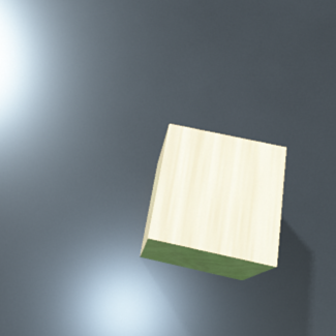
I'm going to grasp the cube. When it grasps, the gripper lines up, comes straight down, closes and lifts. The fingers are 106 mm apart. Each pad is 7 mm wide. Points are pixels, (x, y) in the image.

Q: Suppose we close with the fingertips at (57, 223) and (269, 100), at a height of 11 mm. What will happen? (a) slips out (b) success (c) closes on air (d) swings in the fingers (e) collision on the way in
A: a
